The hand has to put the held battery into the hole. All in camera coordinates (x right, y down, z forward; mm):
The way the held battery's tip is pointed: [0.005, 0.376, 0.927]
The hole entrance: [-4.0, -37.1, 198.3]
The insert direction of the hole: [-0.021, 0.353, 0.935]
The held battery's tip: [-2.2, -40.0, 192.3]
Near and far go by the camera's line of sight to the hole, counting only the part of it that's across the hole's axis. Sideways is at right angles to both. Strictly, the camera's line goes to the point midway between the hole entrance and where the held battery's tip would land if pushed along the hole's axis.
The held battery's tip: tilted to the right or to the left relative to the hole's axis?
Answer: right
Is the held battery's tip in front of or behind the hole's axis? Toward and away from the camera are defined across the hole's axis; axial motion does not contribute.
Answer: behind
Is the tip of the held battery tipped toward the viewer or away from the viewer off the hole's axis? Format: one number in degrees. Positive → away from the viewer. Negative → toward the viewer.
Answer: -1
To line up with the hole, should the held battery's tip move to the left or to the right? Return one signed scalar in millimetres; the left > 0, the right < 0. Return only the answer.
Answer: 2
